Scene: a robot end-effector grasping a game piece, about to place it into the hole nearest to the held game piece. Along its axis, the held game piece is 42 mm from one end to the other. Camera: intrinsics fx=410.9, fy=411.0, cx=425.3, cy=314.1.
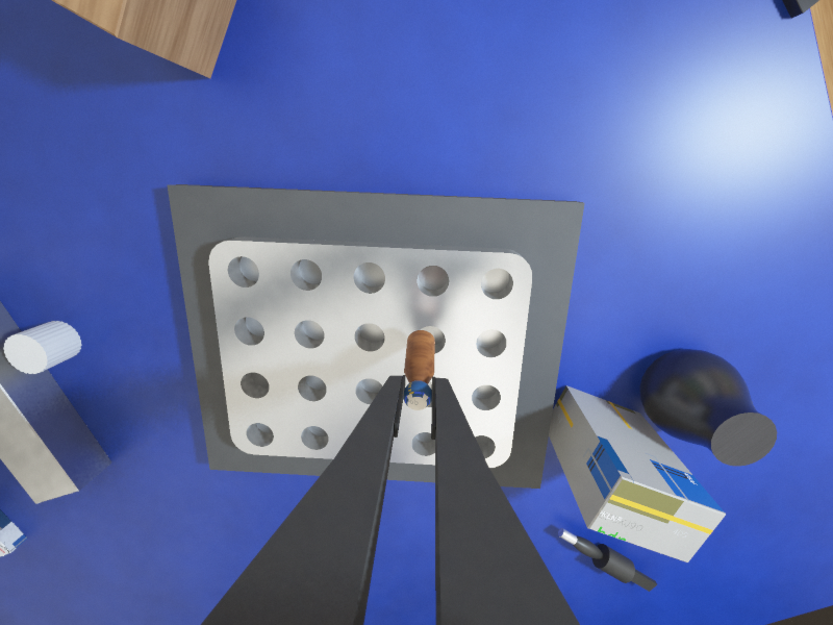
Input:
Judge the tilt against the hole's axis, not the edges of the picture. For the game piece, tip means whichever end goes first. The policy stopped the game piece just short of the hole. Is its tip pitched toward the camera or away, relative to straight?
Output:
Its tip is pitched toward the camera.
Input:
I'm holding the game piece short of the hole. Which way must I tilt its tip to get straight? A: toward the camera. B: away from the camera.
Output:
B
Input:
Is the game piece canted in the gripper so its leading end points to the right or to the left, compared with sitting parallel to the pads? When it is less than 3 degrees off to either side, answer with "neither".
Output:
neither
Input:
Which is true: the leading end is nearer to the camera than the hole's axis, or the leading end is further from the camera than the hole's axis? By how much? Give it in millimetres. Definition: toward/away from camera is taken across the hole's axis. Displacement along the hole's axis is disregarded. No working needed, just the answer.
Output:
4.7 mm nearer
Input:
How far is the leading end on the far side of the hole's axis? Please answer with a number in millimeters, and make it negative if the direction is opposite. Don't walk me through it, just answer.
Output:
-4.7
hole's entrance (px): [430, 340]
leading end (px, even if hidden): [421, 340]
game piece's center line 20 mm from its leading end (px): [419, 368]
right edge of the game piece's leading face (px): [433, 341]
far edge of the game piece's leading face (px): [420, 350]
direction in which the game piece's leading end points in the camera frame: [0.03, -0.55, 0.83]
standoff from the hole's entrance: 13.1 mm
